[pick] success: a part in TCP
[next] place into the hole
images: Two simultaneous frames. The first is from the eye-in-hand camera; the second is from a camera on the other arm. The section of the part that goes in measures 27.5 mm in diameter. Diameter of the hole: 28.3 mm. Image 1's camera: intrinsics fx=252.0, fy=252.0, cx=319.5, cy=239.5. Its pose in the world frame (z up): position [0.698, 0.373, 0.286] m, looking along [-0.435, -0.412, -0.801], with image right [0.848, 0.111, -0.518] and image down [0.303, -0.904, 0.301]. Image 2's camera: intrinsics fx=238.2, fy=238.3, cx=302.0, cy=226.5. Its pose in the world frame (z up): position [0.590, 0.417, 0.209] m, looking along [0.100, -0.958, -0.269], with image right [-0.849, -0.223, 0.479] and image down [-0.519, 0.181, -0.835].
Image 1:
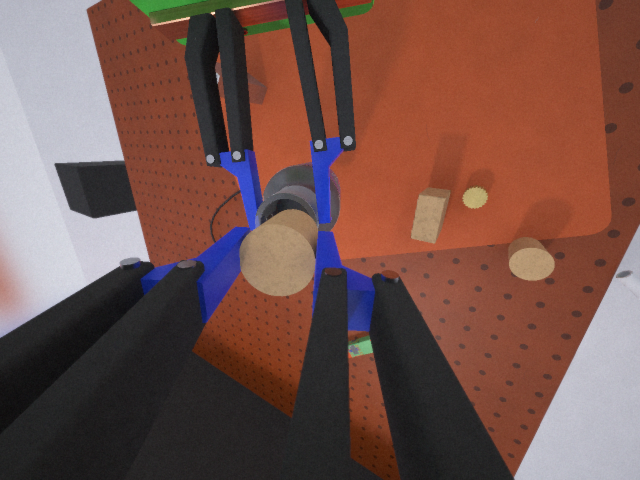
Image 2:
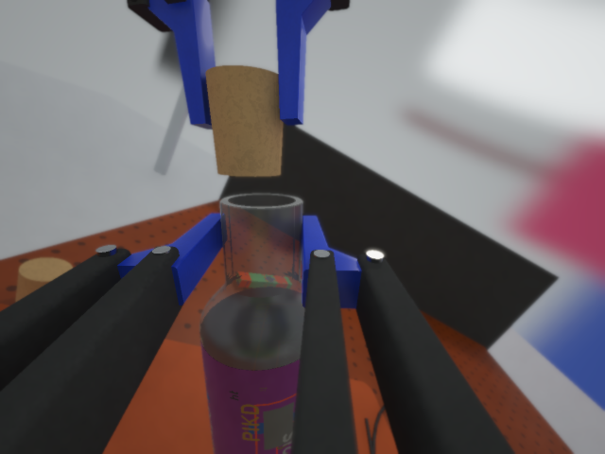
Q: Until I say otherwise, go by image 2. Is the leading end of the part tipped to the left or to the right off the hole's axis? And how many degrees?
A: 0°
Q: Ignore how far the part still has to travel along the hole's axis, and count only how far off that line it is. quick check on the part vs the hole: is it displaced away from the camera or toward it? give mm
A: away from the camera, 3.7 mm
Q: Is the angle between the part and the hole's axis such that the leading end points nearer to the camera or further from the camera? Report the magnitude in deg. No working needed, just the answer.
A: 0°
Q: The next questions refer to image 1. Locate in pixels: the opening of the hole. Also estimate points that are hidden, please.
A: (286, 224)
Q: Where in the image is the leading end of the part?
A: (293, 234)
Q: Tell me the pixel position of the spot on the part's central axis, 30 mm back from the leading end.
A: (279, 256)
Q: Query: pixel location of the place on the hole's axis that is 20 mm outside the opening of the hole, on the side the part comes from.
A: (277, 235)
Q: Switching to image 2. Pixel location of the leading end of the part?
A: (249, 173)
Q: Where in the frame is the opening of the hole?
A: (262, 199)
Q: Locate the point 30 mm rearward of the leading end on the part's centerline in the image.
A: (247, 94)
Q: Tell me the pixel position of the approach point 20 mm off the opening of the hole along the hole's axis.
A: (261, 150)
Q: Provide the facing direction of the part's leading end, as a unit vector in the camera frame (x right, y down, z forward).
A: [-0.03, 0.96, 0.29]
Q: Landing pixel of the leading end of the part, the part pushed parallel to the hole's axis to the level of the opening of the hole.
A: (250, 198)
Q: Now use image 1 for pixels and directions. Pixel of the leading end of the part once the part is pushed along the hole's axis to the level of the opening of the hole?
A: (296, 228)
